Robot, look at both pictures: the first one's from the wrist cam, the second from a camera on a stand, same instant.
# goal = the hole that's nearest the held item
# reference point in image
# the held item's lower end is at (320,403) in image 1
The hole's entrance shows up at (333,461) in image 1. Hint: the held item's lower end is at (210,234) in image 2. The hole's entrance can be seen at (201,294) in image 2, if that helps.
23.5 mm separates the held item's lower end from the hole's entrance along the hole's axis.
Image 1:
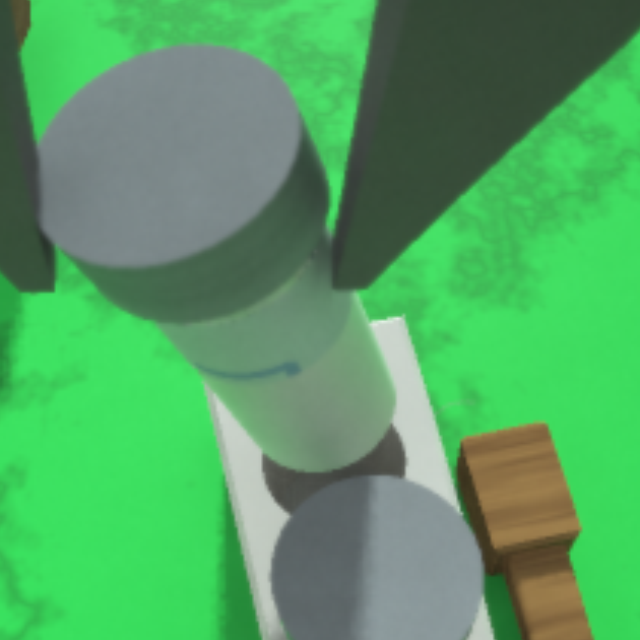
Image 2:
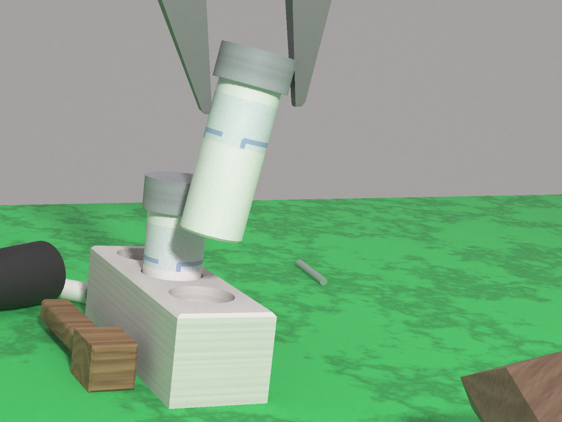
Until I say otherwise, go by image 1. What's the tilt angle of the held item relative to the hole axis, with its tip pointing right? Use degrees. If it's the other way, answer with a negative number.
+9.7
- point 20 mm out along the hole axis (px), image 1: (328,415)
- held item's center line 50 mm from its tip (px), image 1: (223,246)
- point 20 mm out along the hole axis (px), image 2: (206,243)
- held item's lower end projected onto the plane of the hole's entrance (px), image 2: (204,295)
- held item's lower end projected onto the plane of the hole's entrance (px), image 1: (328,458)

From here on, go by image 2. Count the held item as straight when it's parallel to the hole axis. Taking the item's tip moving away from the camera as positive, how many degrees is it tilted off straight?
-3.2°

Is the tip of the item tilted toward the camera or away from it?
toward
